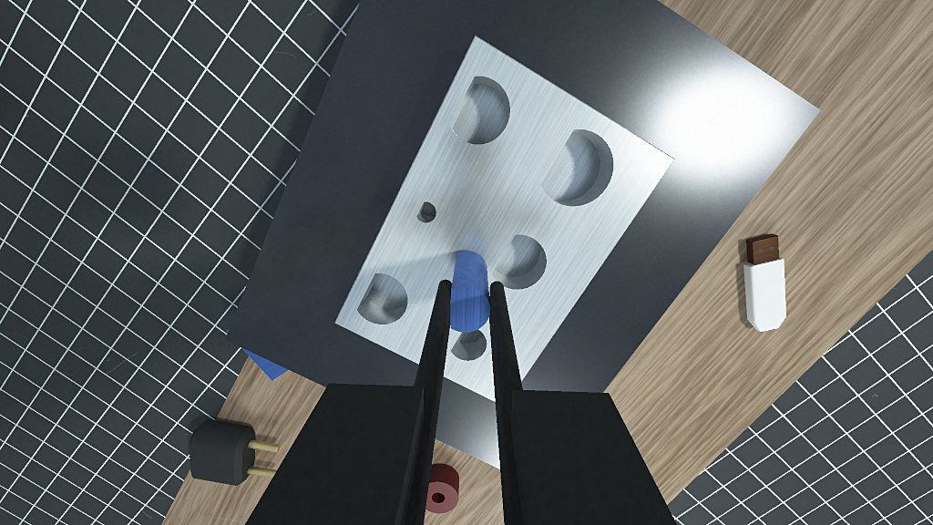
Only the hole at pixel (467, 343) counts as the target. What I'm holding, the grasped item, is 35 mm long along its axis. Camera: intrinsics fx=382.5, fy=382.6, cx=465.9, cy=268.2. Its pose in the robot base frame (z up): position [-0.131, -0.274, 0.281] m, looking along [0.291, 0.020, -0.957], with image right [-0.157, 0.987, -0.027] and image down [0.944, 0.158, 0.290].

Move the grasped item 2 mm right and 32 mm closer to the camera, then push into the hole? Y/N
No. That move goes the wrong way. Tilt the grasped item's back end 2 deg closer to the camera, pivoting on its tip. Turn it 27 deg clockwise, as seen from its back end. Move the grasped item 2 mm right and 32 mm farther from the camera. Then guide it straight in.

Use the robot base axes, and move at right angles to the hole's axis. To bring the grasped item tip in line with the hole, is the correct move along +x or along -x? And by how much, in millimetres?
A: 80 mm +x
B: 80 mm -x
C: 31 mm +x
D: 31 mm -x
C

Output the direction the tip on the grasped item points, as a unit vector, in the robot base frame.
[-0.04, -0.01, -1.00]

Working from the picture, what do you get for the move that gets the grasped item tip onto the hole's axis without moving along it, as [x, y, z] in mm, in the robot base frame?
[31.5, 5.1, 0.0]

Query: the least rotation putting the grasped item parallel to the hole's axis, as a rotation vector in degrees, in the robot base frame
[1, -2, 0]

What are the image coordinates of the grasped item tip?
x=467, y=269

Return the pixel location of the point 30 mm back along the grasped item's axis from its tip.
x=465, y=302

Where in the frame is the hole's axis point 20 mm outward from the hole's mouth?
x=466, y=371

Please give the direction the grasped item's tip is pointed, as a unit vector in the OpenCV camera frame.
[0.02, -0.33, 0.94]

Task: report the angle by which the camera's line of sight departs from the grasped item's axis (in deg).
19 deg

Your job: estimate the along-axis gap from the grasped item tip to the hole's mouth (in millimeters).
2 mm

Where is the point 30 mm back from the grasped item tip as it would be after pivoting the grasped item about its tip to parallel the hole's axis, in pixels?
x=465, y=298

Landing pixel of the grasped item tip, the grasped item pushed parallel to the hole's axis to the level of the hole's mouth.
x=467, y=267

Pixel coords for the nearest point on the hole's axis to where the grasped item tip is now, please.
x=467, y=346
